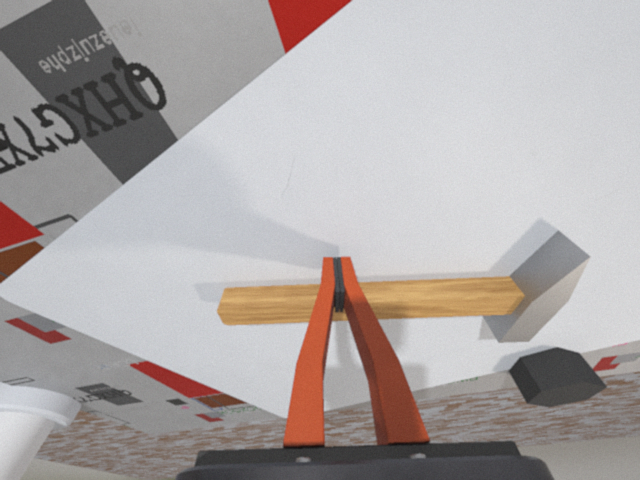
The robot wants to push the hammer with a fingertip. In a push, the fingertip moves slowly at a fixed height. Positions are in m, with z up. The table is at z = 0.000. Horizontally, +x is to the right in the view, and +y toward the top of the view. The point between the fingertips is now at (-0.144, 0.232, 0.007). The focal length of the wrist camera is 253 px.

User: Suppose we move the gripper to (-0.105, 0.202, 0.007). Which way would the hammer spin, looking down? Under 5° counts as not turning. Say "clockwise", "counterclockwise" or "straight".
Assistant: counterclockwise
